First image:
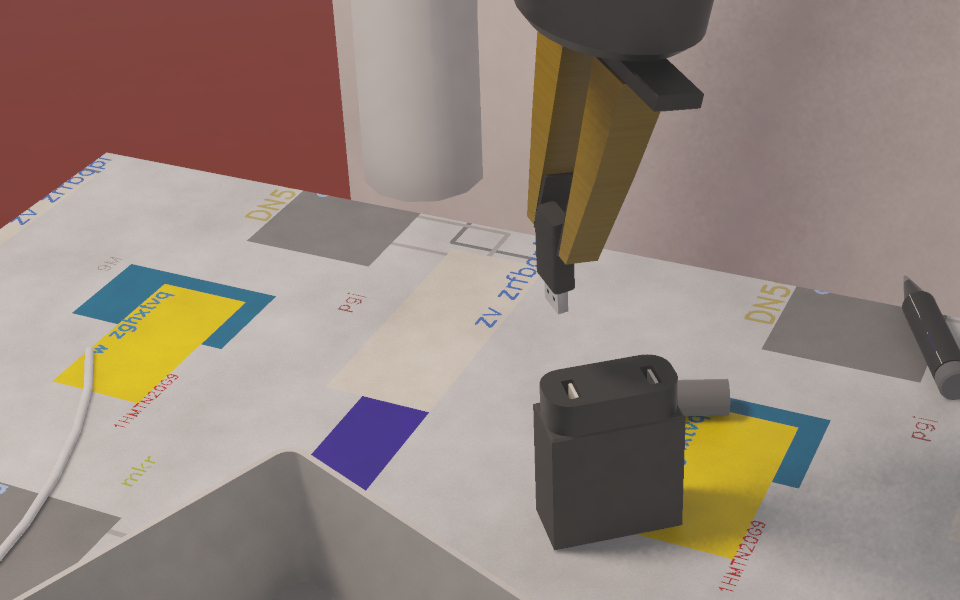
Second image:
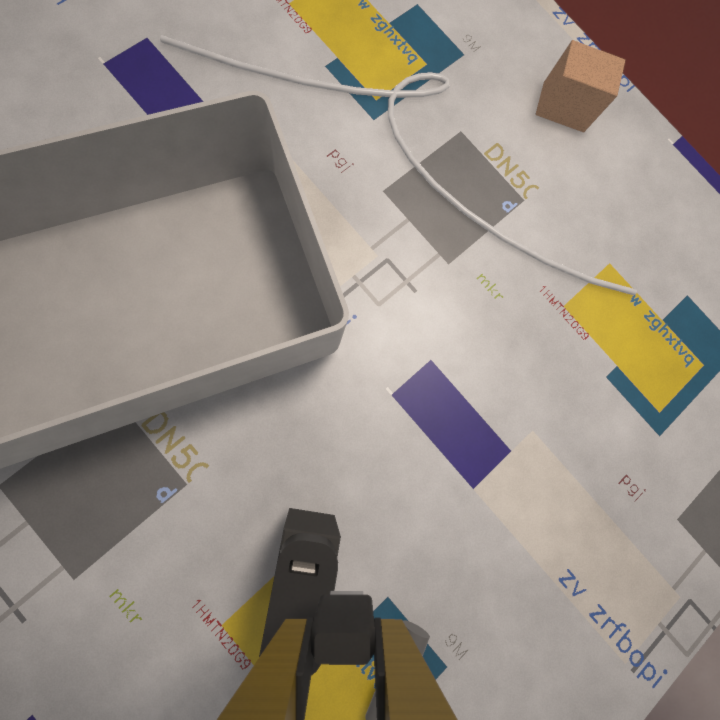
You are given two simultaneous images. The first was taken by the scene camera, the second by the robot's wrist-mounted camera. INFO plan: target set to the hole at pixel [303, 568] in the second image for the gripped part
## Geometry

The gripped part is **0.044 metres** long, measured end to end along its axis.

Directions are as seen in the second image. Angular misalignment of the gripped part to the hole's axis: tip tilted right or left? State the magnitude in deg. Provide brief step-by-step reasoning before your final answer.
Tip at (346, 597)
30 mm back along its center line: (344, 629)
If it were straight, that would be at (355, 635)
The difference has a component of 10.5 px left
At about 3.43 px/mm, that's 10.5 / 3.43 = 3.1 mm
Its rear end leans asin(3.1 / 30) = 6° that way, so its tip points right
=> 6 deg right

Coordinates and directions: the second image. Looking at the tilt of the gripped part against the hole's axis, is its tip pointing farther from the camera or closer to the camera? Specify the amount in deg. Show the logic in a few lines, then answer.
Tip at (346, 597)
30 mm back along its center line: (344, 629)
If it were straight, that would be at (355, 635)
The difference has a component of 8.2 px closer to the camera
At about 3.69 px/mm, that's 8.2 / 3.69 = 2.2 mm
Its rear end leans asin(2.2 / 30) = 4° that way, so its tip points farther from the camera
=> 4 deg farther

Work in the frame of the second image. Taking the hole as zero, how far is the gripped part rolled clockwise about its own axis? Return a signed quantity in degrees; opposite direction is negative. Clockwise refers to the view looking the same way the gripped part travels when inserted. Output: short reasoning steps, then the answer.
Across its tip, its midline runs from (330, 597) to (363, 597)
Matched to the hole, that would run from (330, 594) to (363, 600)
So it's rolled about 9° counterclockwise
=> -9

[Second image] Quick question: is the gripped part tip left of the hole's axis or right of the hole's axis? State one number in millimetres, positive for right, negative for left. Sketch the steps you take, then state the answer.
Tip at (346, 597), hole at (303, 568)
Gap along the axis ≈ 29.2 mm
Pushed straight in, it lands at (341, 571)
Its miss has a component of 37.0 px right
Scale that way ≈ 2.38 px/mm
Offset = 37.0 / 2.38 = 15.5 mm
=> +15.5

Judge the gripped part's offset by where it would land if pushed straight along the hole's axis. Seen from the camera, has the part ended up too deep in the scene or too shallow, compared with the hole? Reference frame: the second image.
Too deep
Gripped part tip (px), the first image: (556, 304)
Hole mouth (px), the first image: (571, 389)
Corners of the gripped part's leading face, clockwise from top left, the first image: (544, 297), (555, 294), (568, 311), (558, 315)
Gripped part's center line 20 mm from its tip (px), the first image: (555, 263)
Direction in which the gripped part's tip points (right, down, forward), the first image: [0.05, 0.77, 0.63]
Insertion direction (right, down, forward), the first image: [0.04, 0.85, 0.53]
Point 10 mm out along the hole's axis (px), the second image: (303, 576)
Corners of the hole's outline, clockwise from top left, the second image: (290, 559), (319, 564), (317, 576), (287, 572)
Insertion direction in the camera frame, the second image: [-0.11, 0.16, 0.98]
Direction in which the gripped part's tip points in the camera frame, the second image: [0.00, 0.22, 0.97]
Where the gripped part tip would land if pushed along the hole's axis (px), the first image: (557, 367)

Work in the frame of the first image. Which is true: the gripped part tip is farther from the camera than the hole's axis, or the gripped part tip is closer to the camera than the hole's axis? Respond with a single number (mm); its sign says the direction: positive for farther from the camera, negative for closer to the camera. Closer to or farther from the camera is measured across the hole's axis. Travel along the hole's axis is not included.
+15.1

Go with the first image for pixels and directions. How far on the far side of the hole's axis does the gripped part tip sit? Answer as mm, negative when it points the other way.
+15.1

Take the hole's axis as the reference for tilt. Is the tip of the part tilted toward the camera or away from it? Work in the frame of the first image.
away

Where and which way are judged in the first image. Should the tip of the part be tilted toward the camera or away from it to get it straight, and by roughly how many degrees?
Toward the camera, 7°
